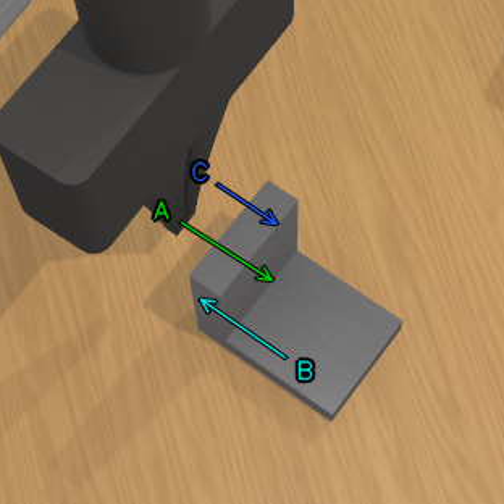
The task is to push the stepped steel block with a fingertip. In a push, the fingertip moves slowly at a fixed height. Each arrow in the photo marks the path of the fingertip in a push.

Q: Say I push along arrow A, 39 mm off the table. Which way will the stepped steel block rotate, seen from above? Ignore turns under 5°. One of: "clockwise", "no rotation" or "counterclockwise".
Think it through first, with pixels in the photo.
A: The push goes from [181, 222] to [271, 279].
In the photo, it goes mostly right.
The center of mass is at [272, 293]. Projected to the push's height, it's at [272, 278].
The push's line passes through the center of mass.
Pushing right, through the center of mass, slides it with almost no turn.
Answer: no rotation
